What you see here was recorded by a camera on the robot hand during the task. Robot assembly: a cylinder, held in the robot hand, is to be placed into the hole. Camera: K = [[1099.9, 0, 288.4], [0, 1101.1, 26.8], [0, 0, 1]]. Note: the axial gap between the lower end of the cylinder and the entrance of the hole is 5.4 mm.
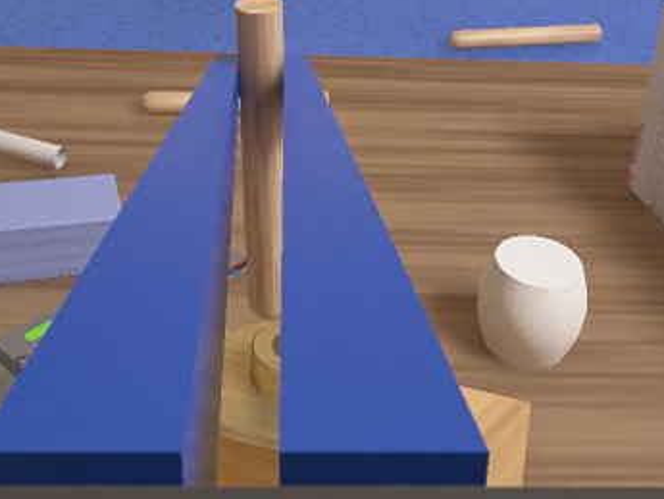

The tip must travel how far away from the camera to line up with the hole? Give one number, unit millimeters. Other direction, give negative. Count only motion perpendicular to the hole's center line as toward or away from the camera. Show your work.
Tip at (268, 314), hole at (291, 345)
Gap along the axis ≈ 5.4 mm
Pushed straight in, it lands at (267, 343)
Its miss has a component of 0.5 px further from the camera
Scale that way ≈ 4.48 px/mm
Offset = 0.5 / 4.48 = 0.1 mm
So: -0.1
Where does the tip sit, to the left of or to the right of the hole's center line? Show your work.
Tip at (268, 314), hole at (291, 345)
Gap along the axis ≈ 5.4 mm
Pushed straight in, it lands at (267, 343)
Its miss has a component of 24.8 px to the left
Scale that way ≈ 6.65 px/mm
Offset = 24.8 / 6.65 = 3.7 mm
So: Left
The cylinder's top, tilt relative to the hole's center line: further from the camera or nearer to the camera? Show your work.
If it were straight, the cylinder would be seen about 51° from end-on
It's seen about 49° from end-on
Its top leans 51 - 49 = 2° nearer to the camera, so its tip points further from the camera
So: Nearer
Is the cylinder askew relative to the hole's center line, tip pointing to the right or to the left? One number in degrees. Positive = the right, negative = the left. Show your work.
Tip at (268, 314)
50 mm back along its center line: (259, 9)
If it were straight, that would be at (287, 4)
The difference has a component of 28.0 px to the left
At about 7.75 px/mm, that's 28.0 / 7.75 = 3.6 mm
Its top leans asin(3.6 / 50) = 4° that way, so its tip points to the right
So: 4
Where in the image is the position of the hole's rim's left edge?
(271, 344)
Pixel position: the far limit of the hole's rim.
(292, 332)
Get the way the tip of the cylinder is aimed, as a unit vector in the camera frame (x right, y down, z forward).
[0.02, 0.90, 0.44]
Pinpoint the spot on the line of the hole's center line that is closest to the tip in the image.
(293, 317)
